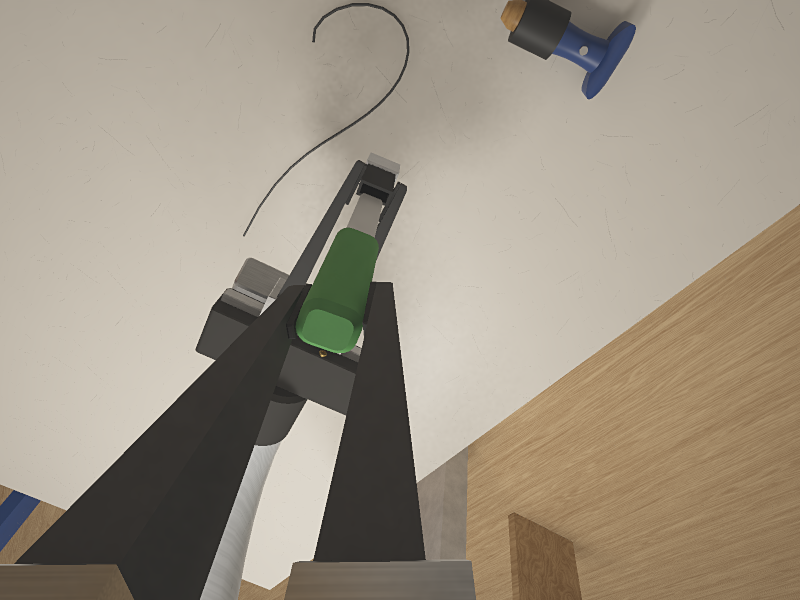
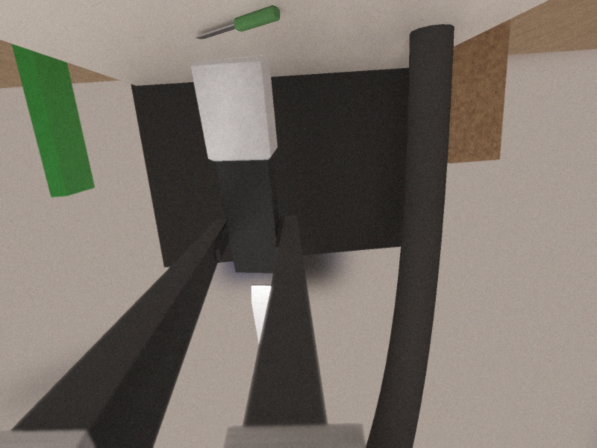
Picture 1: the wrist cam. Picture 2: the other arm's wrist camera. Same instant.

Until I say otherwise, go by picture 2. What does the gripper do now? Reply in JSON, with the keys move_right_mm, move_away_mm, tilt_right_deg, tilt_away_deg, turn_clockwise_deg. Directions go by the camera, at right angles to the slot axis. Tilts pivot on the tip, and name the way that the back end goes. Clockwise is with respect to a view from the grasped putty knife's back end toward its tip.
{"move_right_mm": -0.3, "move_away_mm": 0.2, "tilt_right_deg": 0, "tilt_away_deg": 0, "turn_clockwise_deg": 0}
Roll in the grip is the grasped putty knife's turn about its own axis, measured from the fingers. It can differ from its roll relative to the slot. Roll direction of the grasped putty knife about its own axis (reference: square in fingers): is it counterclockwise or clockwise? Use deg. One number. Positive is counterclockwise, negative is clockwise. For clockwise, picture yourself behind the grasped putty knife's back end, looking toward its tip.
-25
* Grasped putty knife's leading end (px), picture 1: (372, 197)
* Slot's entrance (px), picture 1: (374, 193)
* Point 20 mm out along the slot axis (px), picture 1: (371, 203)
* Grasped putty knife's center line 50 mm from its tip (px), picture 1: (361, 229)
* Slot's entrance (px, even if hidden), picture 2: (259, 266)
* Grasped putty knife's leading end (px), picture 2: (263, 285)
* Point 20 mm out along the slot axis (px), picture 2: (265, 307)
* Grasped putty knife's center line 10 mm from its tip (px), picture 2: (266, 305)
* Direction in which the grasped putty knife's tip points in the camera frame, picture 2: [-0.07, -0.89, -0.45]
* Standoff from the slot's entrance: 8.5 mm
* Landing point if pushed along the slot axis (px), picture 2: (260, 267)
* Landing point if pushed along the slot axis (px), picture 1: (373, 193)
